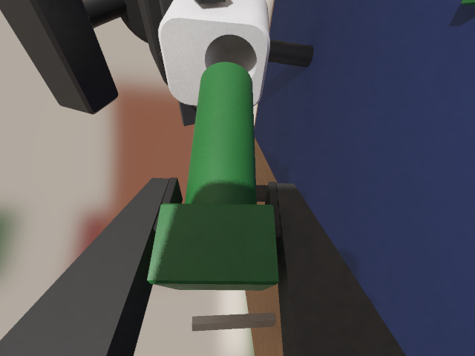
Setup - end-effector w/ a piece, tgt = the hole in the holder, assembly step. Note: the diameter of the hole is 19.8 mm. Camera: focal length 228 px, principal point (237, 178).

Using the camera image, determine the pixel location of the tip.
(226, 86)
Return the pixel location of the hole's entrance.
(230, 62)
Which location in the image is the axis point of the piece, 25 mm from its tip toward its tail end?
(224, 141)
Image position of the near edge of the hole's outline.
(234, 34)
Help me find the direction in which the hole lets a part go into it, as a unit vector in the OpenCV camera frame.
[0.05, -0.81, 0.58]
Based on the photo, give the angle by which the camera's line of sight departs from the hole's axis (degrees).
28
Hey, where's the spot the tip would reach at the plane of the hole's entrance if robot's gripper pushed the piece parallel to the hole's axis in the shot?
(228, 70)
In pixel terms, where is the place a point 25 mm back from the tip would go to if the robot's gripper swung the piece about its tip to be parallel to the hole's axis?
(220, 134)
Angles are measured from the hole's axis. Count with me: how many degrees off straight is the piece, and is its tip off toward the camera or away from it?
6 degrees, toward the camera.
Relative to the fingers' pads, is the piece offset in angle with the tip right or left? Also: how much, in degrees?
2 deg left
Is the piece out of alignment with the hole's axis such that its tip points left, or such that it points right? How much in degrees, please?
3 deg left
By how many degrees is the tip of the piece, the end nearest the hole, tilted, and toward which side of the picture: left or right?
3° to the left
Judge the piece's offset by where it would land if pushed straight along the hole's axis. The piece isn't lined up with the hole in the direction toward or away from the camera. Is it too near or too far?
Too far
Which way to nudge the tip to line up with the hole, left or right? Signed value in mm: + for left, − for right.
-0.5
